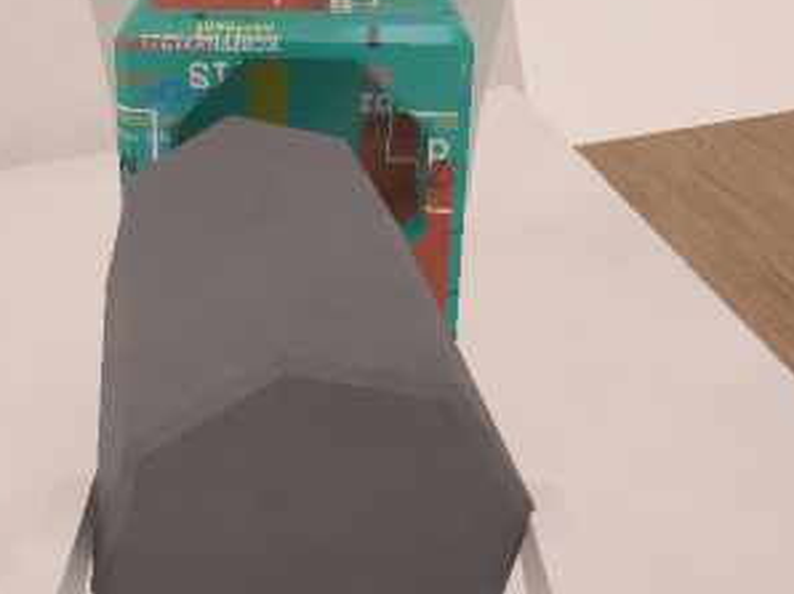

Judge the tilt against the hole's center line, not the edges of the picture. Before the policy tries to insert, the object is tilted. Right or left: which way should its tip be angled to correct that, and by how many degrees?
Right, 7 degrees
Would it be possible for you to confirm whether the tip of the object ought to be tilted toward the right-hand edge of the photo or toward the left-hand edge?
It ought to be tilted toward the right-hand edge.
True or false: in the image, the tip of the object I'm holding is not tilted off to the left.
False
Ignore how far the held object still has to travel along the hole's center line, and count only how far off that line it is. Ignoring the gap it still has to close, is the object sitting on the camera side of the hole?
No
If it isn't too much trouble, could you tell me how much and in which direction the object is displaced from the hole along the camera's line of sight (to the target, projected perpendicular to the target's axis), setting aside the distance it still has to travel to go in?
3.0 mm away from the camera
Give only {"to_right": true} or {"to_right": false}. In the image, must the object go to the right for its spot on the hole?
{"to_right": true}
